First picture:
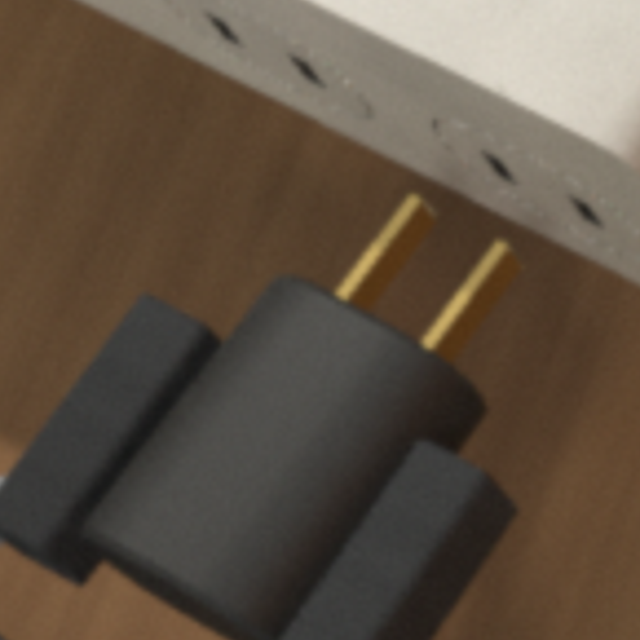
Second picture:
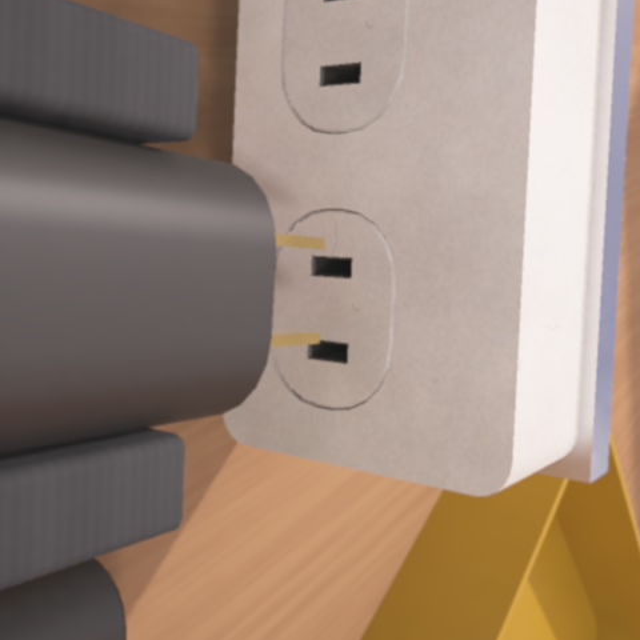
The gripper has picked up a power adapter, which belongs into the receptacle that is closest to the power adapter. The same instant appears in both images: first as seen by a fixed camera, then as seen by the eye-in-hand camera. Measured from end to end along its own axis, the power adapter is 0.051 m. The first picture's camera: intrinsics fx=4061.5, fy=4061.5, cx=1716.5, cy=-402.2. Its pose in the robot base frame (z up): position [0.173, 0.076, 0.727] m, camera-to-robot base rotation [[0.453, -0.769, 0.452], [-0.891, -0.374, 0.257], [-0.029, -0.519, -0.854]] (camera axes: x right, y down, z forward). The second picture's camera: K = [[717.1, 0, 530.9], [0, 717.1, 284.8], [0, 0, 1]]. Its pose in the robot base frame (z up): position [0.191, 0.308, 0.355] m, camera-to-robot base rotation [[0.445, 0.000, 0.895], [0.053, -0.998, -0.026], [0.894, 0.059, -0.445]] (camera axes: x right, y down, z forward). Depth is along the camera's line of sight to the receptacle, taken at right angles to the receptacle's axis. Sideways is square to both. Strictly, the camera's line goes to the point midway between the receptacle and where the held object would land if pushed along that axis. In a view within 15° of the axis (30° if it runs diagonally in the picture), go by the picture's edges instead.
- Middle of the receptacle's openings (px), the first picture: (542, 189)
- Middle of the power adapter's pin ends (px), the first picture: (468, 228)
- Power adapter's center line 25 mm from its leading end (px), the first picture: (335, 406)
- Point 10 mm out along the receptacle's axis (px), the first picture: (493, 260)
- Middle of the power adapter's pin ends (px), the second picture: (306, 289)
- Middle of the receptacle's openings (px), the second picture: (329, 309)
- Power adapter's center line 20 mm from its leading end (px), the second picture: (180, 287)
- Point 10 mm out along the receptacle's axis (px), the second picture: (278, 311)
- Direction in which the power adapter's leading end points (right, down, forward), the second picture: [0.42, 0.02, 0.91]
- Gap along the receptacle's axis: 9 mm
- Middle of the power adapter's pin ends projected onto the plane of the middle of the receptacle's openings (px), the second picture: (348, 289)
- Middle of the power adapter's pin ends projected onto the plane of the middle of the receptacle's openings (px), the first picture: (512, 166)

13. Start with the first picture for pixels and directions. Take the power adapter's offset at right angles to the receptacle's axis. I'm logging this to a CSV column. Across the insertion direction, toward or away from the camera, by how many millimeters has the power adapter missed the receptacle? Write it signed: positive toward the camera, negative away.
2

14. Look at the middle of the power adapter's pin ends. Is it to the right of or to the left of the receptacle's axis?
Left

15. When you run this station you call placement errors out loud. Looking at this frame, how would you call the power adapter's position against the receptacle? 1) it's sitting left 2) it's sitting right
1

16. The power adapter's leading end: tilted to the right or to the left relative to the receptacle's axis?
Right

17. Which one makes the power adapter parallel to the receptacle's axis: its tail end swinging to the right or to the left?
Right

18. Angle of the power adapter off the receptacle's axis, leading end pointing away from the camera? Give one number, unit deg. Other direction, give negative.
0.8

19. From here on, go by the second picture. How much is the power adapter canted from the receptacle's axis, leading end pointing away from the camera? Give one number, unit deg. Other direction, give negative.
1.5

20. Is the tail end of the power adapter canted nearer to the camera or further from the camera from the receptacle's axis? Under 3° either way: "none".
none
